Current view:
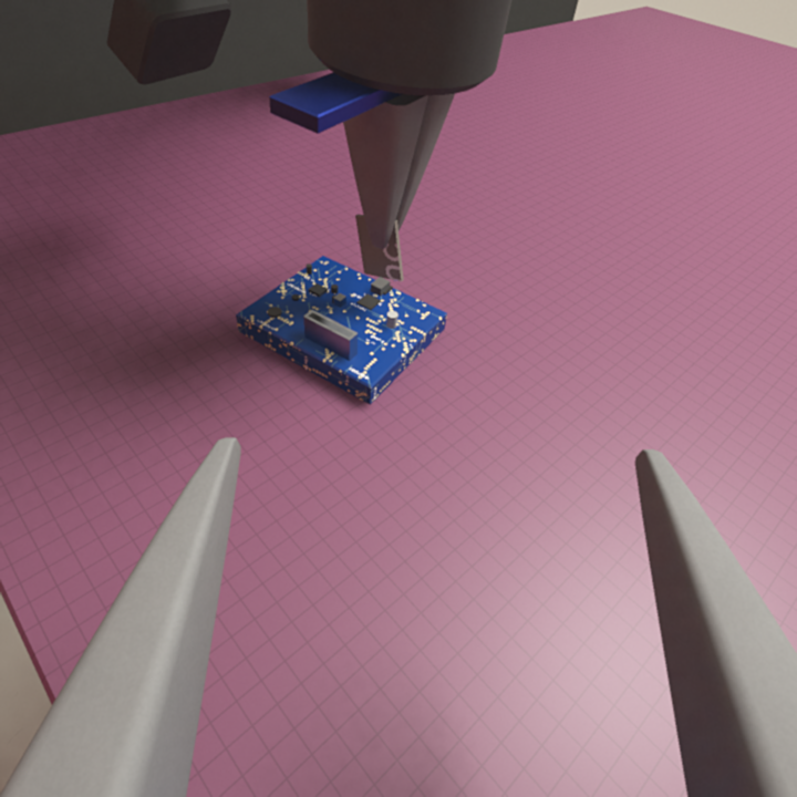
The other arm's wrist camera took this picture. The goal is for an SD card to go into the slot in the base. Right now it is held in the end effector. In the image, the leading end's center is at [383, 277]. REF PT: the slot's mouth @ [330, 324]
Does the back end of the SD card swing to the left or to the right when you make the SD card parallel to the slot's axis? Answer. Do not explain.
right
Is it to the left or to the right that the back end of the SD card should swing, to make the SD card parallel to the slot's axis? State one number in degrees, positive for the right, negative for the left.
10
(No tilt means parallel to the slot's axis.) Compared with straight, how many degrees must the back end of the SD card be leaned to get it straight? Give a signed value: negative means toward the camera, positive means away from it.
-8°
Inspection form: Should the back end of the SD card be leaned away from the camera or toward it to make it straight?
The back end should be leaned 8° toward the camera.
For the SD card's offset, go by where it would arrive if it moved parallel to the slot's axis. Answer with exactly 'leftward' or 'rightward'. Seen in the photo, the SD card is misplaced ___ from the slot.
rightward
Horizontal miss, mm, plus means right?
26.2 mm
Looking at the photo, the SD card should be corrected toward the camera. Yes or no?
Yes
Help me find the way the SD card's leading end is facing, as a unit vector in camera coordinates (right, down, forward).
[0.10, 0.77, 0.63]
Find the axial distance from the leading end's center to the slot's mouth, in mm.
5.9 mm
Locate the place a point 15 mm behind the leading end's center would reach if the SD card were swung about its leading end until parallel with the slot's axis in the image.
[385, 252]
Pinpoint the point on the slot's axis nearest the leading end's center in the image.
[330, 315]
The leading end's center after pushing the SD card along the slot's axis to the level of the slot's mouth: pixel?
[382, 286]
